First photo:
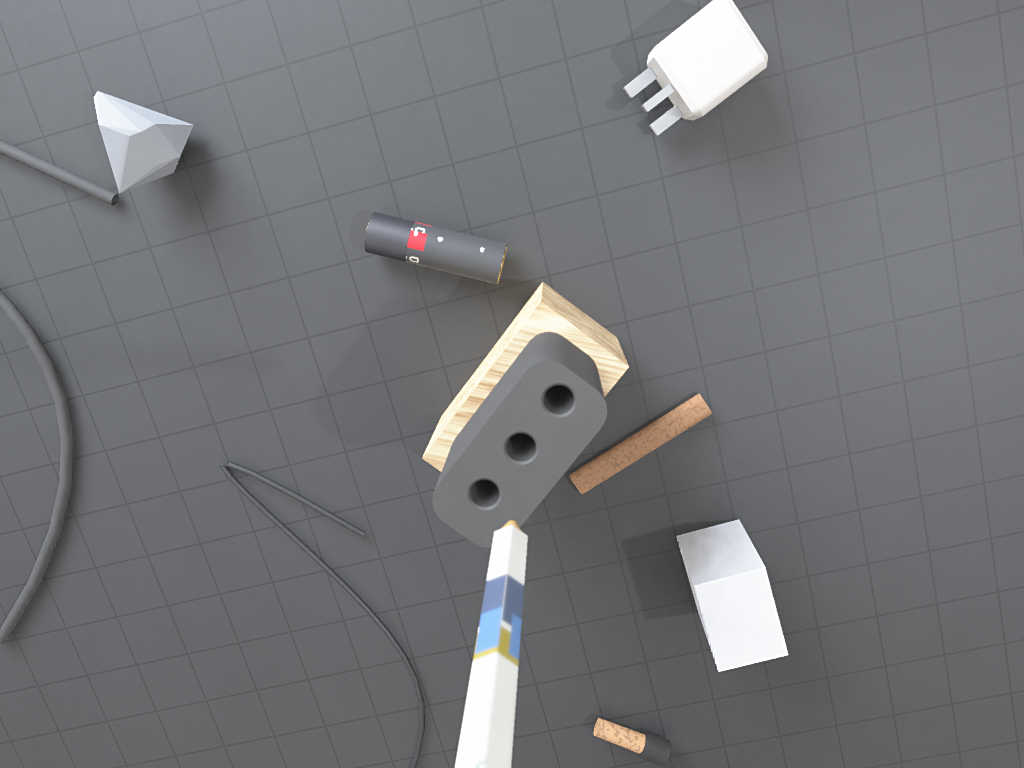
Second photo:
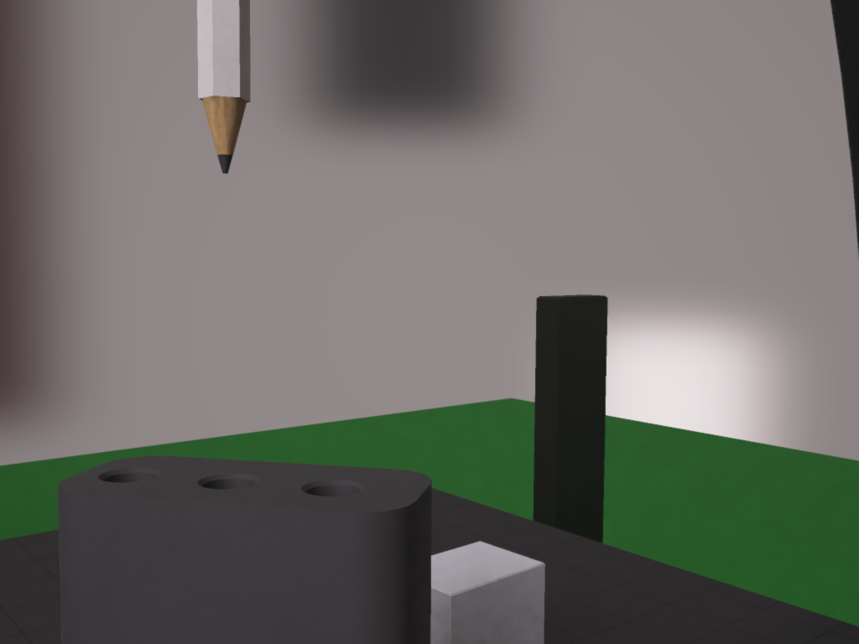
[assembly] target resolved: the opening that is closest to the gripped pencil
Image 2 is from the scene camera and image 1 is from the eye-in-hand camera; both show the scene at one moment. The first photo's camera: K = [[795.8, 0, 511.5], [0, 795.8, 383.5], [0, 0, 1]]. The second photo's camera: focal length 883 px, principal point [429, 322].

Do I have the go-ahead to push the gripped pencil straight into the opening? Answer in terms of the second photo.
Yes. It's lined up and straight, so slide it straight in.
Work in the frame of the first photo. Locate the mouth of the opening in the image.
[521, 448]
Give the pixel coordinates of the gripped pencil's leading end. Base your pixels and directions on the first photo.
[512, 520]
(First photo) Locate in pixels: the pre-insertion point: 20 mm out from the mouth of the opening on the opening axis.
[518, 466]
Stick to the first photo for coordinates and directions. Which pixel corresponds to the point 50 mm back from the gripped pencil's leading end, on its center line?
[502, 605]
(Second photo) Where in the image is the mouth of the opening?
[229, 481]
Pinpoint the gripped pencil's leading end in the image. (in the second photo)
[225, 173]
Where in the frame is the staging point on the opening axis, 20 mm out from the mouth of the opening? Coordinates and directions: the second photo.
[228, 391]
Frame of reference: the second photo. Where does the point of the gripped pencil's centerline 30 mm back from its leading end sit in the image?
[224, 31]
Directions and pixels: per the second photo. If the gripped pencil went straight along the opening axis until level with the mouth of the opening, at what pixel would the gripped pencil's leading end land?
[228, 481]
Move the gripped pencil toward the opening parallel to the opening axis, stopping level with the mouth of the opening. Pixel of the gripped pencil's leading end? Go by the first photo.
[521, 447]
